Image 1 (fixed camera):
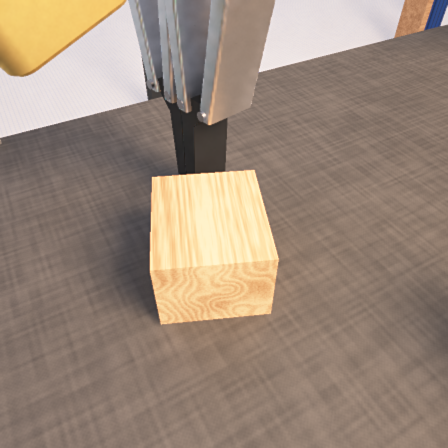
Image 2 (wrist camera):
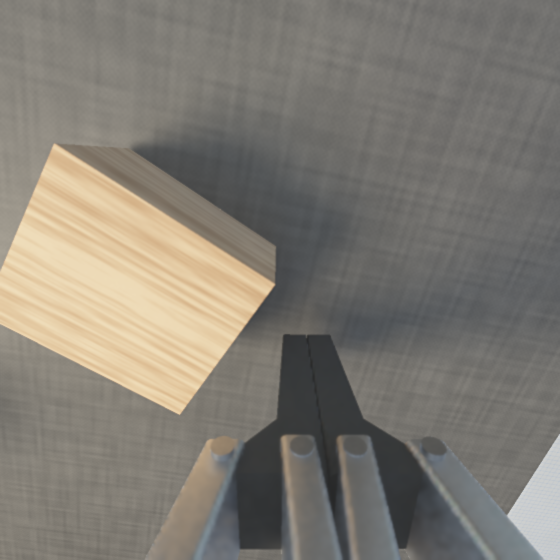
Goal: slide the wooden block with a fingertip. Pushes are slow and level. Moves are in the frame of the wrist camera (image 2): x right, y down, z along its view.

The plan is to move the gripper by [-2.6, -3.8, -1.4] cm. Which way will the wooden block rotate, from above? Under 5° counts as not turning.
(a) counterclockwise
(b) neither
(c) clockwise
a
